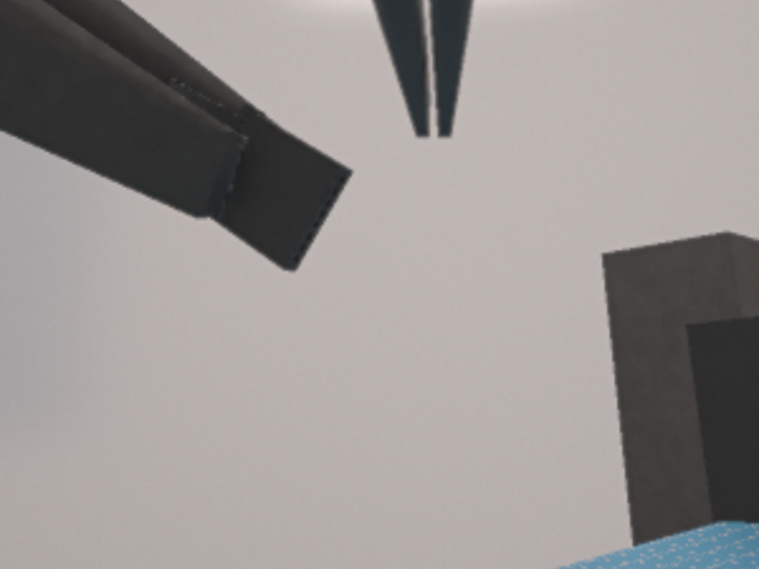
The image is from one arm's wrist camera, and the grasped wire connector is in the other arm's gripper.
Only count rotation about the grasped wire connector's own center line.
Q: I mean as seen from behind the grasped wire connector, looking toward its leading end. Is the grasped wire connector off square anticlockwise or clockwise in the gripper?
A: Anticlockwise
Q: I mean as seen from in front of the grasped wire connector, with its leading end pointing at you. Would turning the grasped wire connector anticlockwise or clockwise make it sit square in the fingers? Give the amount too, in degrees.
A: Anticlockwise, 15 degrees
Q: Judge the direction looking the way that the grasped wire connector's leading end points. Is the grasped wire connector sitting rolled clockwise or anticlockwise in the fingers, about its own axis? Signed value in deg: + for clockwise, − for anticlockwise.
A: -15
